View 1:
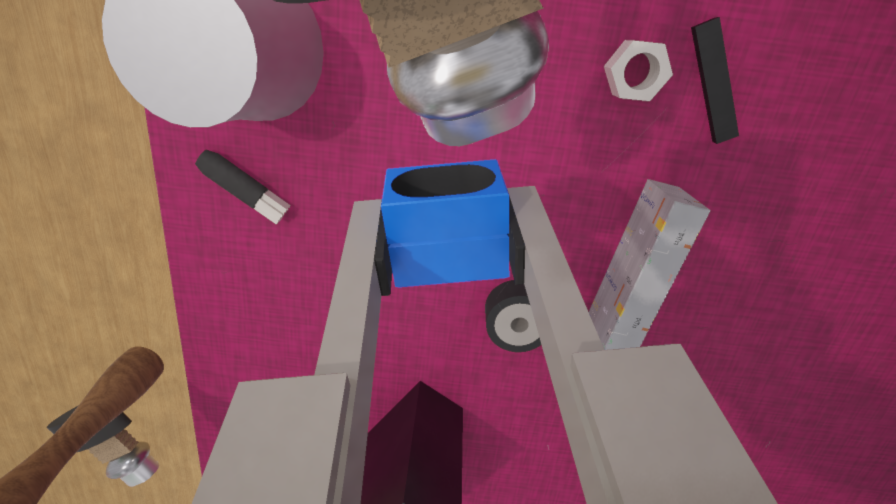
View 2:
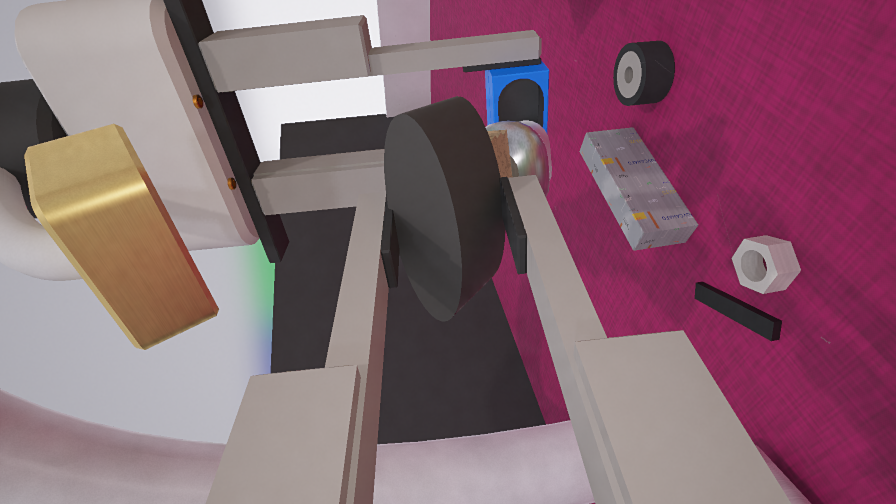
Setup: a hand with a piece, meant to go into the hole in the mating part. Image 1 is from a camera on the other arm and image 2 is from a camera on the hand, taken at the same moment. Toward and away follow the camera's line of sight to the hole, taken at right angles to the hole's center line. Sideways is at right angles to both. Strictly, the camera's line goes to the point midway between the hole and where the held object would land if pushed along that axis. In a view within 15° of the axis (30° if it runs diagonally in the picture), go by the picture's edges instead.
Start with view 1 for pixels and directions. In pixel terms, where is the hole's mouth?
[443, 180]

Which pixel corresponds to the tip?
[479, 109]

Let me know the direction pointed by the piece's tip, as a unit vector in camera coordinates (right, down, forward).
[0.21, 0.36, 0.91]

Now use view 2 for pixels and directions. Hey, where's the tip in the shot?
[529, 156]

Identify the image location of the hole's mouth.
[520, 114]

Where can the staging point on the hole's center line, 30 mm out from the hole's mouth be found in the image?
[537, 146]

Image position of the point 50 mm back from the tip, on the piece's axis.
[461, 201]

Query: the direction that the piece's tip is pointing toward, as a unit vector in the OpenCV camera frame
[0.51, -0.40, 0.76]

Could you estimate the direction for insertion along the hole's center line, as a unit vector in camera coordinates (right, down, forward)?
[-0.05, -0.59, 0.80]

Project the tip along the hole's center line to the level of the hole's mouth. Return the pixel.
[521, 138]

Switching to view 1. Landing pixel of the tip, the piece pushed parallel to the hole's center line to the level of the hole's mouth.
[481, 176]

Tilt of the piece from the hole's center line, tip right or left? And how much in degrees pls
right, 8.7 deg

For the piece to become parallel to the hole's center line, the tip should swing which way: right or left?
left

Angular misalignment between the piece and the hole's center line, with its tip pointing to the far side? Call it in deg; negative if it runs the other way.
33.8

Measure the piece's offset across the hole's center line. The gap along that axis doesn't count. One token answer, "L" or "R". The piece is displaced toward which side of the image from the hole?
R

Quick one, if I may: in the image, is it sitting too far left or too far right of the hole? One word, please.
right

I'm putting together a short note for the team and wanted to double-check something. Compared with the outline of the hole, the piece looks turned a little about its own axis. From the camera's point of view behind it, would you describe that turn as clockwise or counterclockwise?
Counterclockwise

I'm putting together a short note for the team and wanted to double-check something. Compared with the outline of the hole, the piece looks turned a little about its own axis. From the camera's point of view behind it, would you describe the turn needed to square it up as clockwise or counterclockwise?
Clockwise

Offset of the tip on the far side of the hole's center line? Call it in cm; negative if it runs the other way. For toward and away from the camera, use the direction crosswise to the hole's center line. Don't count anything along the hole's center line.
0.05

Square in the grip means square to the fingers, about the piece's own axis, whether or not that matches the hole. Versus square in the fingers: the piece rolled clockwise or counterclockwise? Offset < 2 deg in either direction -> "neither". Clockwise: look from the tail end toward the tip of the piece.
counterclockwise
